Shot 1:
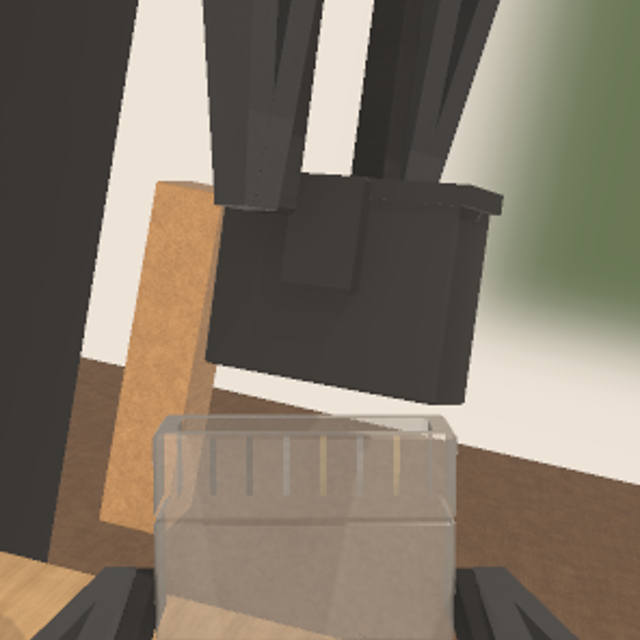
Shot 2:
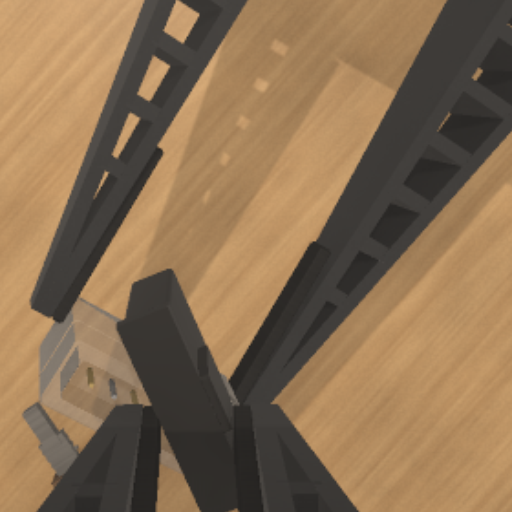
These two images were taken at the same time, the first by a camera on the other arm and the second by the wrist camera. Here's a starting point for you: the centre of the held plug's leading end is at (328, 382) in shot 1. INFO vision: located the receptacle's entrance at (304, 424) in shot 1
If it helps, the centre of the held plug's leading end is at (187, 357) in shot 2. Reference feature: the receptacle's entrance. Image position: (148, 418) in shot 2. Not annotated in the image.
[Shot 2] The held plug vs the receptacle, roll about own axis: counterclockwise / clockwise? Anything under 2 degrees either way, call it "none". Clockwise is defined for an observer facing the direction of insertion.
clockwise
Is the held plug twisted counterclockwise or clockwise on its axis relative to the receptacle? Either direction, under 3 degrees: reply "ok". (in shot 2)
clockwise
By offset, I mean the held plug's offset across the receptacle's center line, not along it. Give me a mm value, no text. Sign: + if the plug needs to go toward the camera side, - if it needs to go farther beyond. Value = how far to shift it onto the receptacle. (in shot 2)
-10.9
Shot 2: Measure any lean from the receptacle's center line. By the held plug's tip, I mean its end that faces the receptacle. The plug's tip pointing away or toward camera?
away
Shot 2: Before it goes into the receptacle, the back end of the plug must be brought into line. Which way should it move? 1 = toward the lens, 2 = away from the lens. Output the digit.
2
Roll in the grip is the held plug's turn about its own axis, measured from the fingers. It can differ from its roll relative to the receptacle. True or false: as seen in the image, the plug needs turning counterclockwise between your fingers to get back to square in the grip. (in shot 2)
False
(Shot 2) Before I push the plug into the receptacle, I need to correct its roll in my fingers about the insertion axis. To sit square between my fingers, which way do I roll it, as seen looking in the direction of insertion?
Clockwise
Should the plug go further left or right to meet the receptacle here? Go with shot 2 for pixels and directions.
left
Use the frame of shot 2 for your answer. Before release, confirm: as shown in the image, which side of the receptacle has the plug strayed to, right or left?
Right
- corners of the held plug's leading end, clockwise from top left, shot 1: (201, 362), (239, 363), (466, 405), (433, 406)
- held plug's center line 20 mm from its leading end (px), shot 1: (354, 188)
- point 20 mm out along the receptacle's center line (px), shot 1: (304, 250)
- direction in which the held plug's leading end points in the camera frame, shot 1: [-0.13, 0.99, 0.04]
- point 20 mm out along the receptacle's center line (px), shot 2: (164, 479)
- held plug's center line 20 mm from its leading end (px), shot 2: (186, 414)
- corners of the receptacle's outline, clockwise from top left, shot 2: (82, 359), (234, 438), (211, 474), (58, 397)
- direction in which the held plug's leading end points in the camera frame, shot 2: [-0.03, -0.22, 0.98]
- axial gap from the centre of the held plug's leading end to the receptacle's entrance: 7.1 mm
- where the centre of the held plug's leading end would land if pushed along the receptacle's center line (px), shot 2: (181, 340)
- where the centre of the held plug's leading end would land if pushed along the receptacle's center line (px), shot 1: (328, 451)
